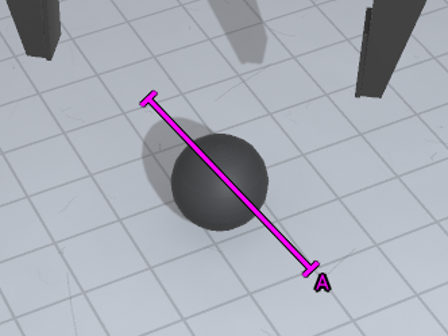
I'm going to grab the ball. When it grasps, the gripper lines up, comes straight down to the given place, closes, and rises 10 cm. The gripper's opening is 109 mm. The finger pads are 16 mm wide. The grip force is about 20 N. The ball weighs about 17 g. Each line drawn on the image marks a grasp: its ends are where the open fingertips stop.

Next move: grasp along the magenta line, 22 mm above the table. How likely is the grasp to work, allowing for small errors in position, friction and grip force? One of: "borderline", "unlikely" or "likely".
likely
